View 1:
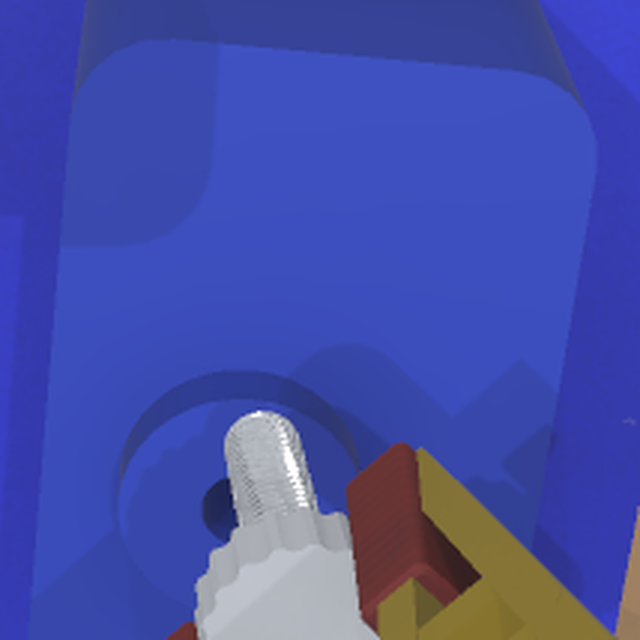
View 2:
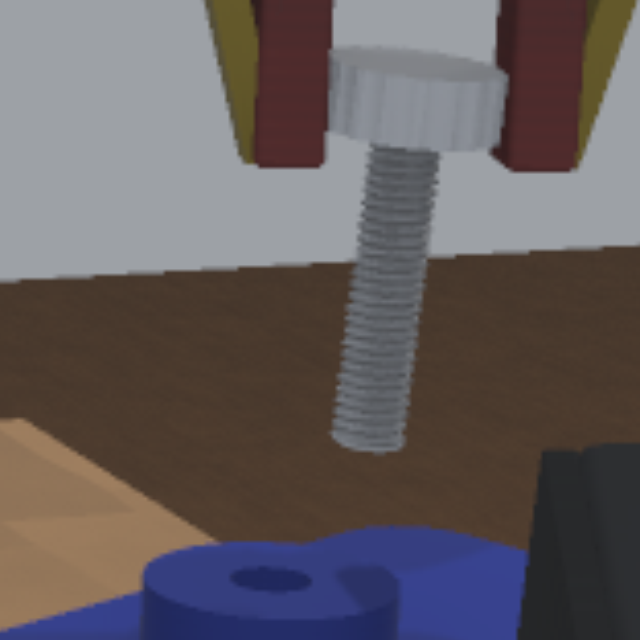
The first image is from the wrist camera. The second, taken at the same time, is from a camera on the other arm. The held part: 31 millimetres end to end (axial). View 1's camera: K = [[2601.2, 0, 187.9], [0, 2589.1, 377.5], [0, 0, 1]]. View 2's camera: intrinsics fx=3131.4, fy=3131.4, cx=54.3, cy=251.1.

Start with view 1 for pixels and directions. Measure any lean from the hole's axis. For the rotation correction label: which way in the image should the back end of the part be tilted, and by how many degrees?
Left, 4°
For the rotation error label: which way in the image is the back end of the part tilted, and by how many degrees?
Right, 4°
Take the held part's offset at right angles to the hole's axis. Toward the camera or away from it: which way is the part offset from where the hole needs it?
Toward
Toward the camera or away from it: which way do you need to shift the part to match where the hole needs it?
Away
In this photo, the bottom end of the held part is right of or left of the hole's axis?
right
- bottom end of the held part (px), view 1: (261, 444)
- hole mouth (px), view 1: (240, 509)
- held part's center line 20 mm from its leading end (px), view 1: (289, 563)
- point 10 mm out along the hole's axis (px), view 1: (242, 567)
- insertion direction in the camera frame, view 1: [0.00, -0.41, 0.91]
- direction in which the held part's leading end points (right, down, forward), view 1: [-0.07, -0.40, 0.91]
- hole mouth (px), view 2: (271, 579)
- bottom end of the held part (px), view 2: (367, 442)
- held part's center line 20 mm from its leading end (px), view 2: (398, 200)
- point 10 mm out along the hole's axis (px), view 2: (277, 456)
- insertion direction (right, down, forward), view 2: [-0.03, 0.98, 0.20]
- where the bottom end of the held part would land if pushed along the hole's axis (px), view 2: (360, 554)
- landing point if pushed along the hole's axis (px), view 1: (258, 393)
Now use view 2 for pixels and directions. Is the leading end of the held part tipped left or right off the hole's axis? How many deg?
4 degrees left
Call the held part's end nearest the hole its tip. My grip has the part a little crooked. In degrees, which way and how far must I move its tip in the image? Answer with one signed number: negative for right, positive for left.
-4°
